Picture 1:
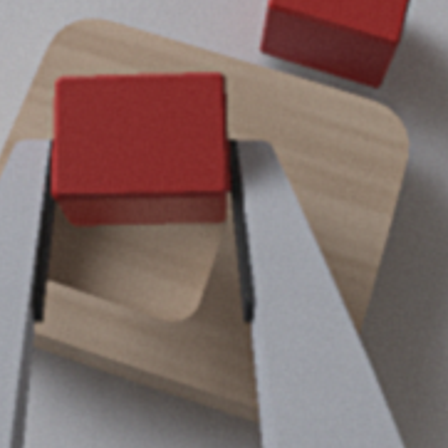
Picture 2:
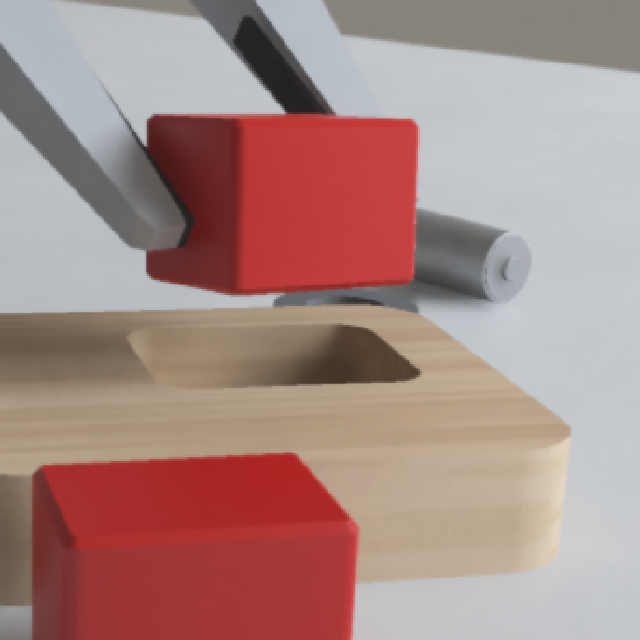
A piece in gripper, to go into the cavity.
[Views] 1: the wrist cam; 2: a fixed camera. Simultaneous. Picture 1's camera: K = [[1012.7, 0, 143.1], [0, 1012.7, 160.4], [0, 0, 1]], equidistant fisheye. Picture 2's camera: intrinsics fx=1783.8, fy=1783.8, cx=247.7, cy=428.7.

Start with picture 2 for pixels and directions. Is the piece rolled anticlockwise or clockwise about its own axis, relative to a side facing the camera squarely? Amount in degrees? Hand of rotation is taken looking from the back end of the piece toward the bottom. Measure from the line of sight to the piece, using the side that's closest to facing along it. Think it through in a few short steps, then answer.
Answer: Across its bottom, its midline runs from [191, 287] to [361, 276]
Square to the camera, that would run from [174, 279] to [383, 284]
So it's rolled about 36° anticlockwise
So: anticlockwise, 36 deg
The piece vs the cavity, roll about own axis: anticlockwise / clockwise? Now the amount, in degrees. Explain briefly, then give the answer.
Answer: Across its bottom, its midline runs from [191, 287] to [361, 276]
Matched to the cavity, that would run from [177, 283] to [377, 280]
So it's rolled about 19° anticlockwise
So: anticlockwise, 19 deg
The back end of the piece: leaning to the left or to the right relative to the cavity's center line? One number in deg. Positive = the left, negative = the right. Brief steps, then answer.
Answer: Bottom at [279, 282]
20 mm back along its center line: [282, 130]
If it were straight, that would be at [286, 132]
The difference has a component of 4.1 px to the left
At about 7.65 px/mm, that's 4.1 / 7.65 = 0.5 mm
Its back end leans asin(0.5 / 20) = 1° that way, so its bottom points to the right
So: +1
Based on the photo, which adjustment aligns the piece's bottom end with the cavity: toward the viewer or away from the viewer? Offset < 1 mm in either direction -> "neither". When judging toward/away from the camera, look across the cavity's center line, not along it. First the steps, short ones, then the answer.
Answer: Picture 2: bottom at [279, 282], cavity at [270, 354]
Picture 1: bottom at [147, 168], cavity at [124, 229]
Let g be the gap along the axis, d the offset away from picture 2's camera, and s the offset to the right in picture 2
s ≈ 0.7 mm
In picture 2 it looks 9.7 mm out along the axis: 0.96 g + 0.28 d = 9.7
In picture 1 it looks 11.0 mm out along the axis: 0.33 g - 0.71 d + 0.62 s = 11.0
Solving: g = 12.7 mm, d = -9.0 mm
So: away
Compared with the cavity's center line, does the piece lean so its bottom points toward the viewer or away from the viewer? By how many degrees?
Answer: toward, 7 deg
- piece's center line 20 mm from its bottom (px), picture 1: [140, 136]
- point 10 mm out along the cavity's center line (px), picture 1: [122, 211]
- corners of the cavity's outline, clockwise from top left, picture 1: [63, 135], [237, 191], [190, 328], [9, 267]
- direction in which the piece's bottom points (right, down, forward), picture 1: [0.06, 0.28, 0.96]
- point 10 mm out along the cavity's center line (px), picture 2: [273, 285]
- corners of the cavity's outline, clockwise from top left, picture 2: [119, 329], [363, 322], [432, 380], [163, 390]
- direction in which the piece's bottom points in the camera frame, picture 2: [-0.02, 0.98, 0.20]
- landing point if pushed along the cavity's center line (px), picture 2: [274, 372]
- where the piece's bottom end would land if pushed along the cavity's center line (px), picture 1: [148, 192]
